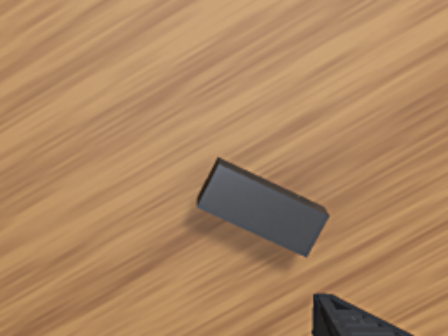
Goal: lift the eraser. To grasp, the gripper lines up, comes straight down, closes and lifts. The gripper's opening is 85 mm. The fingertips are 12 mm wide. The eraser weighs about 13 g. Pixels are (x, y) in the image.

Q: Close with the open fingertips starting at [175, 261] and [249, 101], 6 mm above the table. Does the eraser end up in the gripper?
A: Yes.
